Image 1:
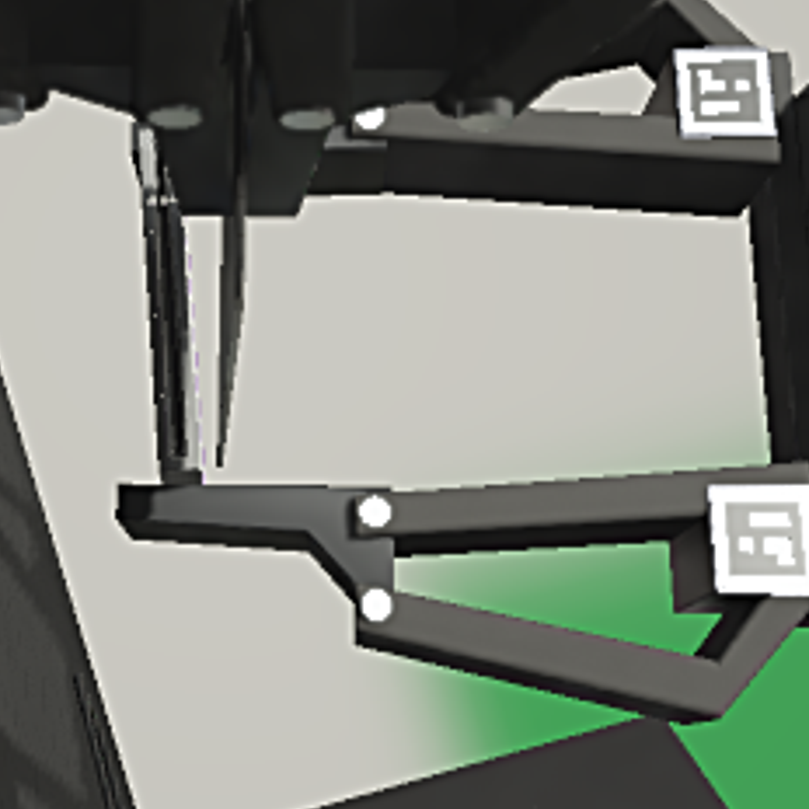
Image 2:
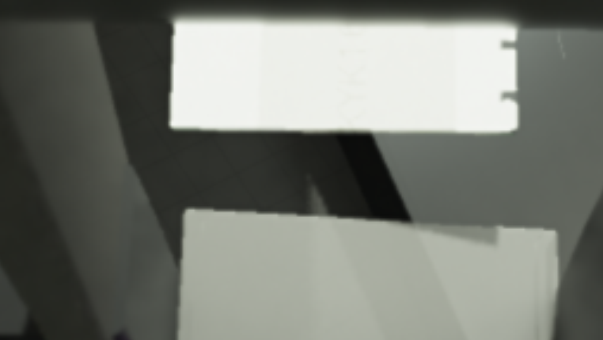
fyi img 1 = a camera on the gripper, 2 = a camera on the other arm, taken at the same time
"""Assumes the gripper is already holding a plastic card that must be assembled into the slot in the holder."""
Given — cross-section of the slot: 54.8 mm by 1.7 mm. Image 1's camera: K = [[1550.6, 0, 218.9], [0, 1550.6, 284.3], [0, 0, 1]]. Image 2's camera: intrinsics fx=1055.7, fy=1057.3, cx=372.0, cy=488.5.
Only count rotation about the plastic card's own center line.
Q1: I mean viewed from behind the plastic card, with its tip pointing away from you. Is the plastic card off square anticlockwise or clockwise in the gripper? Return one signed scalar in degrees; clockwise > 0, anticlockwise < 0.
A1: 0
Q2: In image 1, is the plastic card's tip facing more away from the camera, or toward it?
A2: Away
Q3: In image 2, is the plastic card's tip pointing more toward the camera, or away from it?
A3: Toward
